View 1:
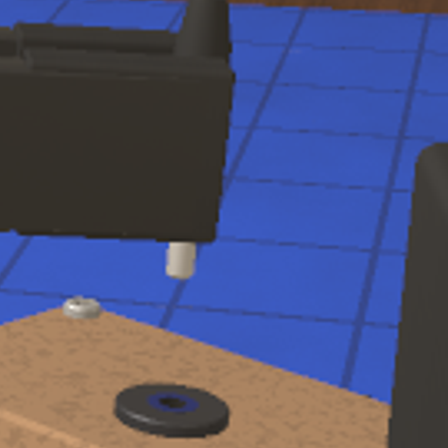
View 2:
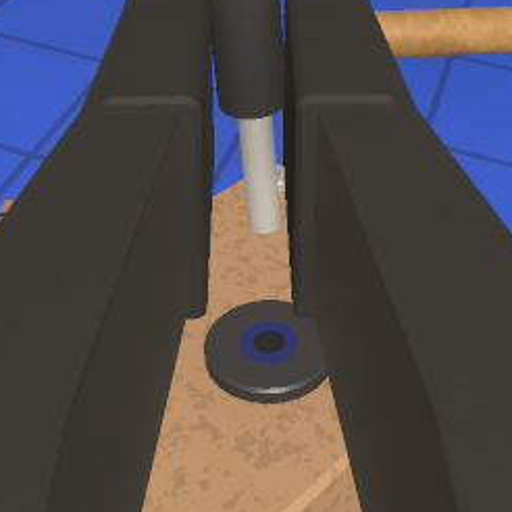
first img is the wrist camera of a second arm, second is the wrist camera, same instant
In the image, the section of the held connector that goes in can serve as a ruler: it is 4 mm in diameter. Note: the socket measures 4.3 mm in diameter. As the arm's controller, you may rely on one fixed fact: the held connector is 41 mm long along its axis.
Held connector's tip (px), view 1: [179, 277]
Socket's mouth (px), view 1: [172, 402]
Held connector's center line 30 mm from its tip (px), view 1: [200, 72]
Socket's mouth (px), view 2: [268, 341]
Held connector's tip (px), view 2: [265, 227]
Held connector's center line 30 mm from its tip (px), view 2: [244, 6]
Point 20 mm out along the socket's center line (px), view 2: [263, 221]
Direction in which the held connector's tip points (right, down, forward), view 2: [0.09, 0.88, 0.47]
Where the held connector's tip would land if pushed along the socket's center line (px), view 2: [270, 347]
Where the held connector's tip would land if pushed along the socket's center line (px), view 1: [165, 403]
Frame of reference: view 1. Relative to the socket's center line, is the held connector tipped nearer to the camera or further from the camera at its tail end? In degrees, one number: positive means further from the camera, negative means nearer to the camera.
2
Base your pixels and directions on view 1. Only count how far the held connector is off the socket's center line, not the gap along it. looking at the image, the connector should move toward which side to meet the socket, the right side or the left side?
the right side
